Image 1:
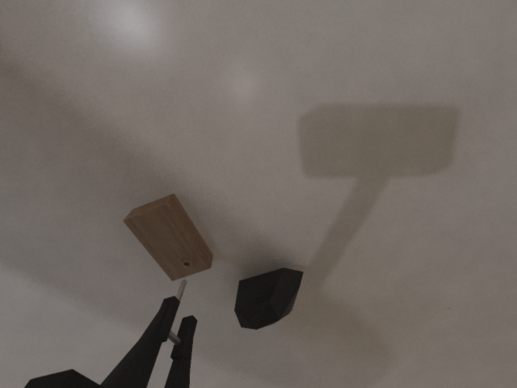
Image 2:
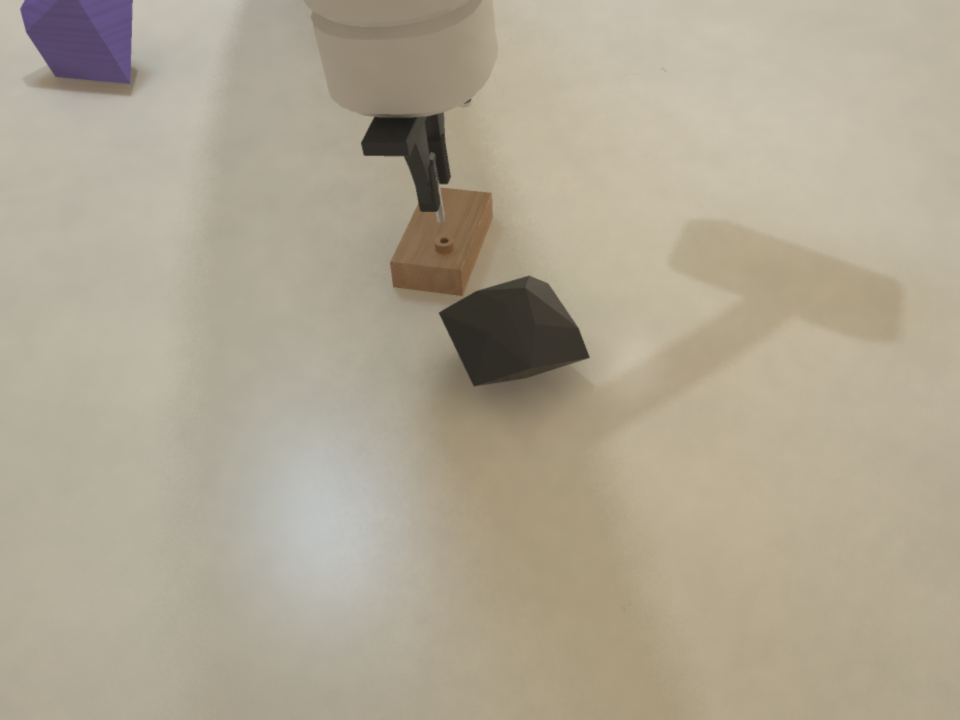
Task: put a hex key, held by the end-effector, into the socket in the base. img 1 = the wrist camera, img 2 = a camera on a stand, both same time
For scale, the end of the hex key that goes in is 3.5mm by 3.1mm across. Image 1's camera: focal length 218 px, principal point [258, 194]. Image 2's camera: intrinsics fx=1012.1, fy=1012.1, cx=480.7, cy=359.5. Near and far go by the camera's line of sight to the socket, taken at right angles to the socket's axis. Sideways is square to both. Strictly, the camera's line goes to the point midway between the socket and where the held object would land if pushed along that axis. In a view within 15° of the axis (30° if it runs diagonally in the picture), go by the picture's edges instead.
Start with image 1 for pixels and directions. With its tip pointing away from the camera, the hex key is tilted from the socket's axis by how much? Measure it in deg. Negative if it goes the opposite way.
-3

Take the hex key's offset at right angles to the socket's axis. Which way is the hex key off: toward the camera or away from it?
Away from the camera, 1.6 mm.

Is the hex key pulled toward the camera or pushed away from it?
pushed

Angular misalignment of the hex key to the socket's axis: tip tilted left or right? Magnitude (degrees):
Right, 3°

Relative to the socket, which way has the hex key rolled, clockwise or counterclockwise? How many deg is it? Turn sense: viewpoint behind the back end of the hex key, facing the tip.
Unclear from this view: probably between 27° clockwise and 12° counterclockwise. A closer look or another angle would help.
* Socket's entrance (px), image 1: [186, 264]
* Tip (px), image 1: [184, 281]
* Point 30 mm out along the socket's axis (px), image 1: [173, 305]
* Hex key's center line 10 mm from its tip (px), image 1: [179, 295]
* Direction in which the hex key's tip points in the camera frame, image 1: [0.00, -0.48, 0.87]
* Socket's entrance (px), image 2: [444, 240]
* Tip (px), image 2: [441, 220]
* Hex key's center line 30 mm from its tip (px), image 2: [430, 158]
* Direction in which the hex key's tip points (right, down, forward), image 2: [0.11, 0.72, 0.69]
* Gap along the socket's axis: 11.8 mm
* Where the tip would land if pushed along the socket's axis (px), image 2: [443, 243]
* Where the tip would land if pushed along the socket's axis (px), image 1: [188, 267]
